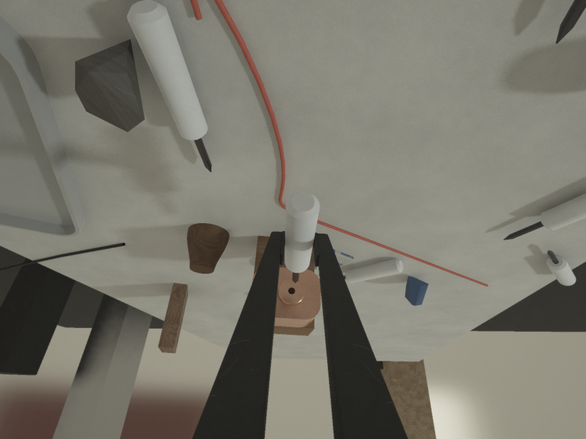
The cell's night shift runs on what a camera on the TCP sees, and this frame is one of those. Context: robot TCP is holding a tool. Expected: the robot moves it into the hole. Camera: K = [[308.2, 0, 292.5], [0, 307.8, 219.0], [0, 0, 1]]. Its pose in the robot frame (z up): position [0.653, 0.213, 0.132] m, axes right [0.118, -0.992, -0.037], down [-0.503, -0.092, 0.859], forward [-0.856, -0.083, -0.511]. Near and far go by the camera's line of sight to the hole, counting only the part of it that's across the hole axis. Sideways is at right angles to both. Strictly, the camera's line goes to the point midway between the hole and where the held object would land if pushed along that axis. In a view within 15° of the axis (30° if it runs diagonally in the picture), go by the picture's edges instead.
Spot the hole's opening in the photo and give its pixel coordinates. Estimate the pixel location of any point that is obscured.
(291, 290)
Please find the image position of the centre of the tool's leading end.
(295, 282)
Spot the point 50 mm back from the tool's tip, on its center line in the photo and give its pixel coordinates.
(299, 241)
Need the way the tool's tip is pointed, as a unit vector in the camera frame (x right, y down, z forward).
[-0.03, 0.54, 0.84]
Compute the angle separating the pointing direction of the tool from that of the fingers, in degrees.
60°
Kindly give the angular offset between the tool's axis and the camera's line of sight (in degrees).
21°
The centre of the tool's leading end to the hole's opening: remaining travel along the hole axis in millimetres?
15.8 mm
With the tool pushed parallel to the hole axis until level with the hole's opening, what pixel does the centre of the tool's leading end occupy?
(291, 291)
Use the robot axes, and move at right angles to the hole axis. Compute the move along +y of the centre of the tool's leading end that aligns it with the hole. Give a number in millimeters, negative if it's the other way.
0.1
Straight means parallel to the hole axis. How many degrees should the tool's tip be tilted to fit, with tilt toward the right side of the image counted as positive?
-5°
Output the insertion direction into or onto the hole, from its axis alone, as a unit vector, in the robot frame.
[-1.00, 0.00, 0.00]
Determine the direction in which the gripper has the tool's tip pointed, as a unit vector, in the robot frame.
[-1.00, -0.09, 0.03]
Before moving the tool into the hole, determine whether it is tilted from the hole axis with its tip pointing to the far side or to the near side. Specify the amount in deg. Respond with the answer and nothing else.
0°
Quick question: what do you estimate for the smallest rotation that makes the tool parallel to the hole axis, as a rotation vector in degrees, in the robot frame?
[0, -2, -5]
